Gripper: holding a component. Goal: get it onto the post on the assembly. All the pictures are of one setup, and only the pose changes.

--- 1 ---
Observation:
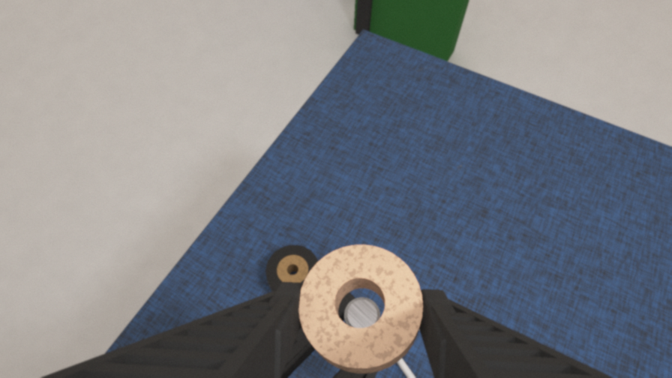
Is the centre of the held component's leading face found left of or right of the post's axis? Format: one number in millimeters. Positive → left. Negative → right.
0.4
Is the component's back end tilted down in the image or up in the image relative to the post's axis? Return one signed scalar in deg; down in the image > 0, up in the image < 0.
-2
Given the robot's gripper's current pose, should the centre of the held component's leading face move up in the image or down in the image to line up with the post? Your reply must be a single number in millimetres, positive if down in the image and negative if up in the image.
-2.9
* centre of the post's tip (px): (362, 314)

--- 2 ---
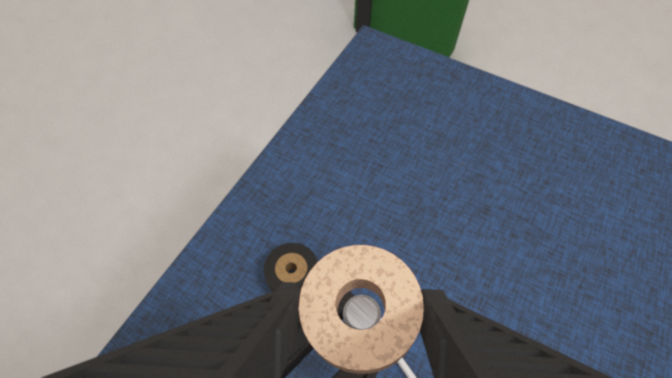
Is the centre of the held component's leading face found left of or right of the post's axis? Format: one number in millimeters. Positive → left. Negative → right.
0.4
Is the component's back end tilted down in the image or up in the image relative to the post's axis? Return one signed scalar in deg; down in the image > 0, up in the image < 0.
1
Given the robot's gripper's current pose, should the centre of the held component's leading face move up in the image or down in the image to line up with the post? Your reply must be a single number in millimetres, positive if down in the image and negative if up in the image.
-1.8
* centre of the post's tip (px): (361, 312)

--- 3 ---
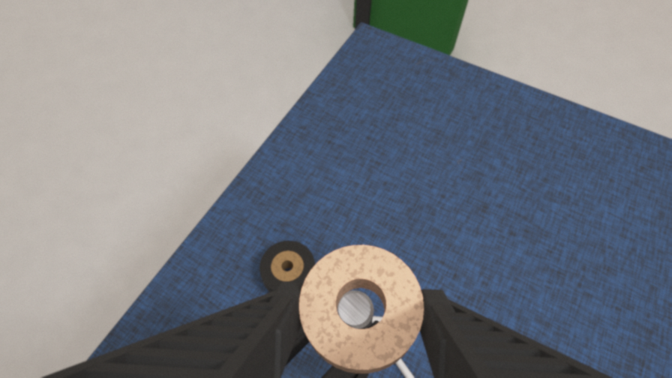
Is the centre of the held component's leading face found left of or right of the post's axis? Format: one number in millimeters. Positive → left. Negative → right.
-1.9
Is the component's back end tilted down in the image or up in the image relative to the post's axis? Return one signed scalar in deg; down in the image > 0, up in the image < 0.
0
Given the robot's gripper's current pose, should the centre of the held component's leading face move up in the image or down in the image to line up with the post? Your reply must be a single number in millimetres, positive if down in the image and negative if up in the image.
-2.2
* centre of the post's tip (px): (354, 308)

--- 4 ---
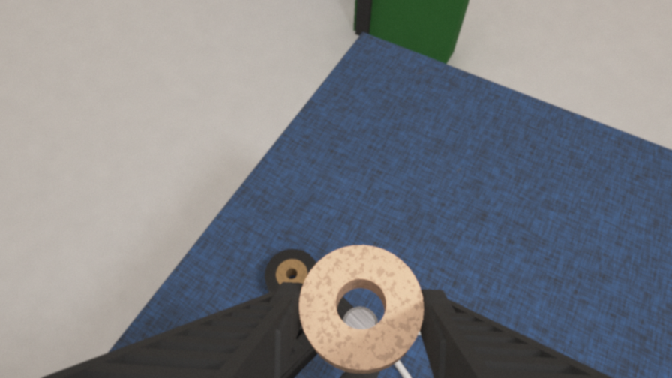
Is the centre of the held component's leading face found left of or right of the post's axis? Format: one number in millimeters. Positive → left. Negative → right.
0.0
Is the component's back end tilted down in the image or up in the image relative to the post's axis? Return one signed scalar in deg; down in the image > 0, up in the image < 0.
0
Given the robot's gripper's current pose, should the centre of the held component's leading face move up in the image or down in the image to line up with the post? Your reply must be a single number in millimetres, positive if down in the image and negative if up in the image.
0.0
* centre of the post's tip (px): (360, 323)

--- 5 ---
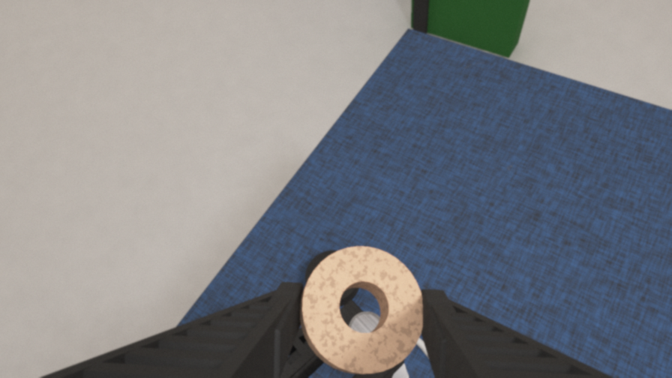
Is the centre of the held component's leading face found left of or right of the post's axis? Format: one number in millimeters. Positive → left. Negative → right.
1.0
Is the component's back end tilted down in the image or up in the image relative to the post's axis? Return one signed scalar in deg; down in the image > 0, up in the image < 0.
6
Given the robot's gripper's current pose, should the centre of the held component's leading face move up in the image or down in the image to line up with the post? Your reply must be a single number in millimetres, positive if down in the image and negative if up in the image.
2.8
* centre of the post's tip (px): (366, 329)

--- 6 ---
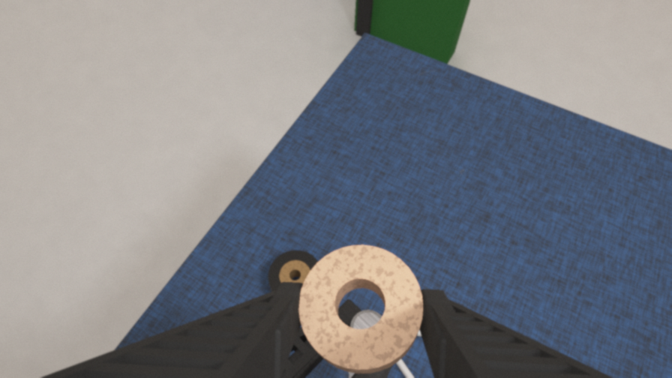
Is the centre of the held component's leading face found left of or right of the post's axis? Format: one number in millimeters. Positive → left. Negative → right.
2.5
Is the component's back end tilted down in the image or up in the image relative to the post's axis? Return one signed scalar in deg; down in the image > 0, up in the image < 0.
0
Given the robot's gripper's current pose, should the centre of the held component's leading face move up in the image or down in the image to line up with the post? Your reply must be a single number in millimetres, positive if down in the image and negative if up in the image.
1.2
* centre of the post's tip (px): (368, 327)

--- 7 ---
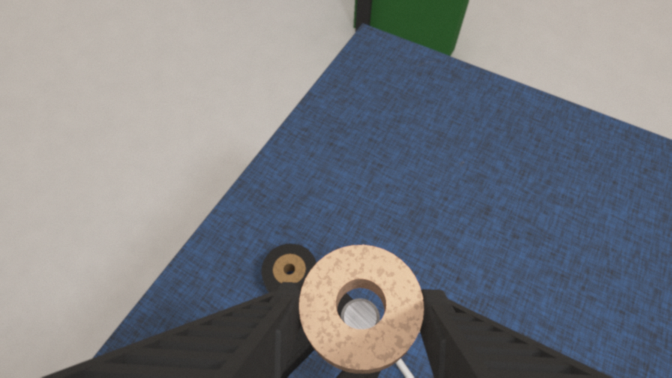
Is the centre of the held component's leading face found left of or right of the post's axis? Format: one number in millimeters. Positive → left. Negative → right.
-0.1
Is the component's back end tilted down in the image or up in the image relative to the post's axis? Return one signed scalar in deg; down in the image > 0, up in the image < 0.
0
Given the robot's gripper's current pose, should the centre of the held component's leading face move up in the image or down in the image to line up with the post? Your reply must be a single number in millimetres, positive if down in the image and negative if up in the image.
0.7
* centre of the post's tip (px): (360, 317)
